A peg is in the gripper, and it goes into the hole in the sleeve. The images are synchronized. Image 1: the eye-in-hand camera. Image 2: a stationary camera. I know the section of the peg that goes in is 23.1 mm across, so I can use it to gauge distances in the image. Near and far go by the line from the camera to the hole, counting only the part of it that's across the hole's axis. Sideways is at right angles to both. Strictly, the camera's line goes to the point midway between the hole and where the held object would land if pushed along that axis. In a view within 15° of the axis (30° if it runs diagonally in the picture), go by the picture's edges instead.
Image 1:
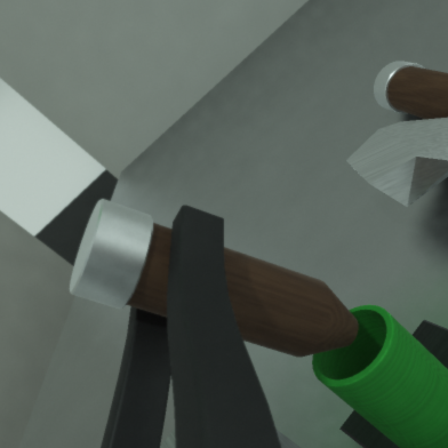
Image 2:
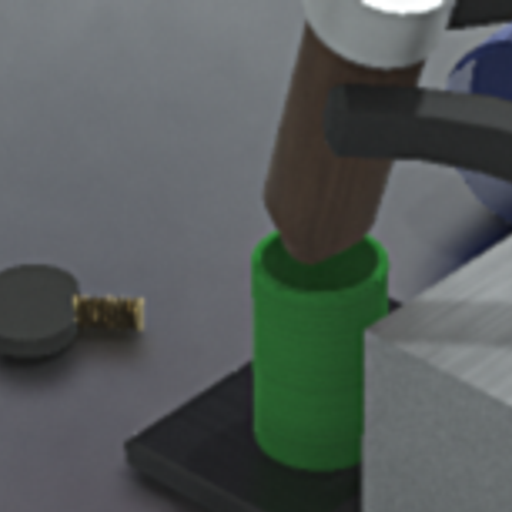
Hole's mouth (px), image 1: [350, 343]
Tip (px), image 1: [348, 331]
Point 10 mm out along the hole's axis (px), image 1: [328, 324]
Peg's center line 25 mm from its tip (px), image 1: [273, 307]
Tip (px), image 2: [307, 245]
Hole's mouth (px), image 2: [320, 258]
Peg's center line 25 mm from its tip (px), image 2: [330, 164]
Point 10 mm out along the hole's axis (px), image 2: [320, 215]
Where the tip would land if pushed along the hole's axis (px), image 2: [307, 255]
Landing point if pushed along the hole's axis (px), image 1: [353, 335]

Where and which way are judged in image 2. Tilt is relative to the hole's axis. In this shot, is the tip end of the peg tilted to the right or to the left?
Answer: It's tilted to the left.

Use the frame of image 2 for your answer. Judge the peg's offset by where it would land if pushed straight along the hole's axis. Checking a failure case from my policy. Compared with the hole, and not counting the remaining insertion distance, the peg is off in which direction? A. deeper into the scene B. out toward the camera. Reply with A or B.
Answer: A

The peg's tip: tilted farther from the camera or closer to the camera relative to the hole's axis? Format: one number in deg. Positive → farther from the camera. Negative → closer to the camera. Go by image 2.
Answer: 19

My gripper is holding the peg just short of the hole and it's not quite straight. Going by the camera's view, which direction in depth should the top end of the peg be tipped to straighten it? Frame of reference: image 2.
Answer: Away from the camera

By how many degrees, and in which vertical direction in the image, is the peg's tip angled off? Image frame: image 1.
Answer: 21° up
